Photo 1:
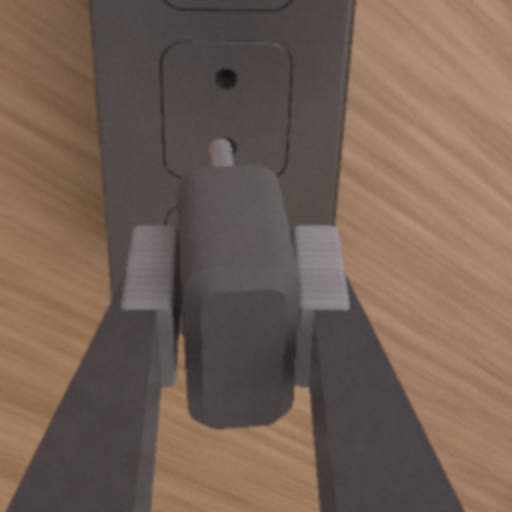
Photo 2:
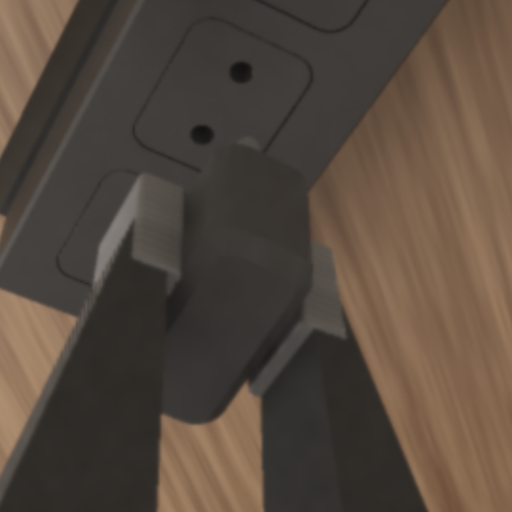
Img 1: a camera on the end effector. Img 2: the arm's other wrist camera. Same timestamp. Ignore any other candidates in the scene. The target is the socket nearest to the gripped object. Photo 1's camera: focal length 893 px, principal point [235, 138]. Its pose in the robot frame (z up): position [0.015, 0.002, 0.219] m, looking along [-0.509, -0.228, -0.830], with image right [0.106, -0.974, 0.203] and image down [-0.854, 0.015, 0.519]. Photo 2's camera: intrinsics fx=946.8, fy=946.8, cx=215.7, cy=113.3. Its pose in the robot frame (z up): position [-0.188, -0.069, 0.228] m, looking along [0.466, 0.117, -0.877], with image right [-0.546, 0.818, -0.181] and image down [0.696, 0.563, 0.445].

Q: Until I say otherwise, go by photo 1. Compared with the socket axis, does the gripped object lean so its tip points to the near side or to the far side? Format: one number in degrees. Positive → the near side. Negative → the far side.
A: 3

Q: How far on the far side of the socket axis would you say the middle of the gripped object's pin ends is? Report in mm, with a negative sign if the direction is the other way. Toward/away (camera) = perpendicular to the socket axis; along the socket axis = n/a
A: 0.0

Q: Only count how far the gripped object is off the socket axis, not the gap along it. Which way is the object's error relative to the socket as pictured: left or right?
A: Left

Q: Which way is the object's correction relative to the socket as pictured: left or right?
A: Right

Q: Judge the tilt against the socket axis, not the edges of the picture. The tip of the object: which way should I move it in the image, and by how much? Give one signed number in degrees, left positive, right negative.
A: -5°

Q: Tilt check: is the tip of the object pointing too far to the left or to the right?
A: left
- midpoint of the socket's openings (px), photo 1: [225, 114]
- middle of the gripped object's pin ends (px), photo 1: [220, 182]
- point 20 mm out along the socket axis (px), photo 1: [225, 159]
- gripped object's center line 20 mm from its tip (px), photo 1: [228, 245]
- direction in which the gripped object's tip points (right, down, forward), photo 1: [-0.09, -0.58, 0.81]
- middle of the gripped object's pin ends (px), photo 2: [225, 181]
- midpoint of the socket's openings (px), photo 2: [221, 104]
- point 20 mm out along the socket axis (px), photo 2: [221, 154]
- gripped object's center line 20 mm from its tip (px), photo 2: [220, 237]
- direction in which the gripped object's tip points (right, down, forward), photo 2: [0.06, -0.45, 0.89]
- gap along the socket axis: 28.7 mm
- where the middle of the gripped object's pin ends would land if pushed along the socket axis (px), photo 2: [225, 106]
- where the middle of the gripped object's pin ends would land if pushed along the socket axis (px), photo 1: [221, 113]
